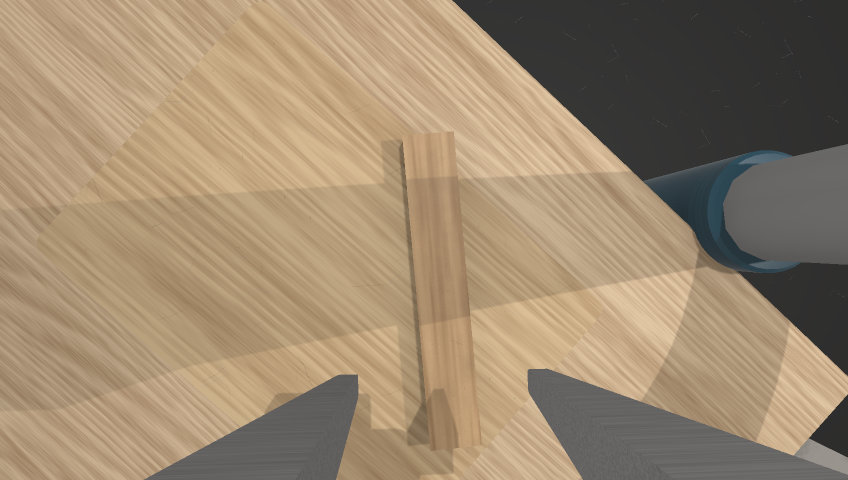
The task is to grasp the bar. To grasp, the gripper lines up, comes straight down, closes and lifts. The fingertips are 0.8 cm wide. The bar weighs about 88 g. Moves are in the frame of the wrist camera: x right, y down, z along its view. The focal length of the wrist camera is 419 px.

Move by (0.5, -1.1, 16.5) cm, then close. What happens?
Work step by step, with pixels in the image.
Open fingertips: (400, 292) and (478, 290)
Their height above the table: 0.7 cm
Way in: clear.
The fingers overlap it by 1.1 cm from their tips.
Width at the pads: 3.6 cm
Once gripped, the pads press on it head-on.
Weight: about 88 g
Center of mass: (441, 289), 0.2 cm horizontally from the middle of where it's gripped
The pads can hold that.
Answer: It's held firmly, and lifts cleanly.
